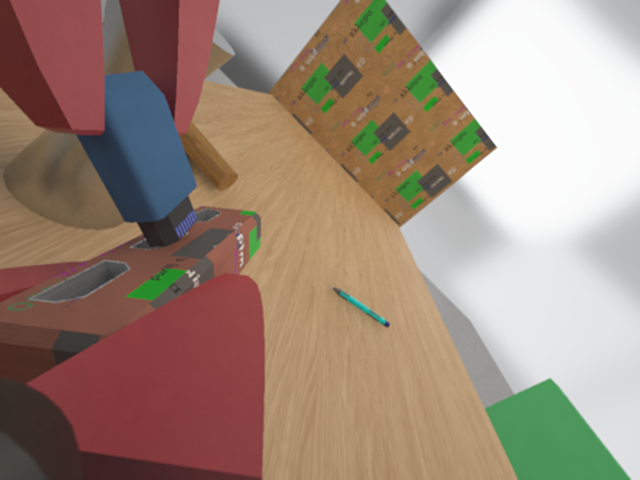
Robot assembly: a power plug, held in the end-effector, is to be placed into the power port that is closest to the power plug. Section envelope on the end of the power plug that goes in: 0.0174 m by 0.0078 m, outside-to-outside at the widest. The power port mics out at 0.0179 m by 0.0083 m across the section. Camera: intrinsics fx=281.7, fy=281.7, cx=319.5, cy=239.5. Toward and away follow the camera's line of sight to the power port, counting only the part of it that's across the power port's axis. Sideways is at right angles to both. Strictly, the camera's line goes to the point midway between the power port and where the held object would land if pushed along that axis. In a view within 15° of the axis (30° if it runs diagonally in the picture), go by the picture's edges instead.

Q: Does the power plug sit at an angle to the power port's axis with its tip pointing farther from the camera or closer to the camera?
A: Farther
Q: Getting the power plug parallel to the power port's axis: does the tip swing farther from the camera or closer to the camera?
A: Closer
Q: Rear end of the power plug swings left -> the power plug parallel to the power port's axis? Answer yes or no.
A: No
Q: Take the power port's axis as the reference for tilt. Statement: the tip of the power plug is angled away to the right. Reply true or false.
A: true
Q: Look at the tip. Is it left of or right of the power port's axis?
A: Right
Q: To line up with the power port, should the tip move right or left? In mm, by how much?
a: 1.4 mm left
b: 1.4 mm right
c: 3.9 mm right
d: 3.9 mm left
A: d
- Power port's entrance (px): (164, 238)
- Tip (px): (177, 230)
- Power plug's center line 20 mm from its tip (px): (149, 168)
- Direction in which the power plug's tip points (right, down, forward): [0.10, 0.83, 0.56]
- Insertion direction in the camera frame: [-0.09, 0.93, 0.35]
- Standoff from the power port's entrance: 3.1 mm
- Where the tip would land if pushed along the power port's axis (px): (178, 239)
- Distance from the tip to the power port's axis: 4.6 mm
